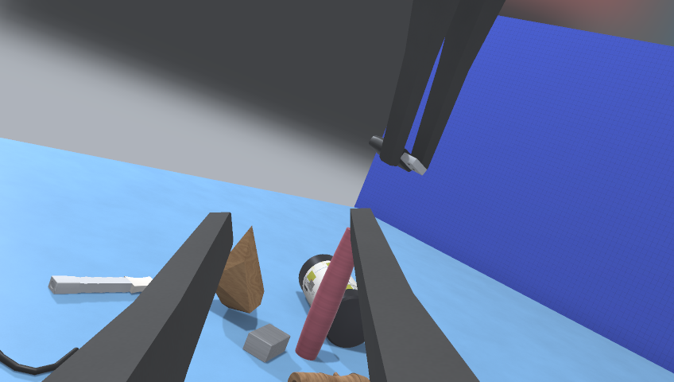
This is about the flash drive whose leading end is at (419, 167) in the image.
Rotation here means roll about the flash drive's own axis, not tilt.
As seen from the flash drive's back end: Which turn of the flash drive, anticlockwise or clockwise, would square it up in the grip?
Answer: Clockwise
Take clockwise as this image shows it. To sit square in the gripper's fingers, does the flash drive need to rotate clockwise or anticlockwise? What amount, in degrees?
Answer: Anticlockwise, 28°
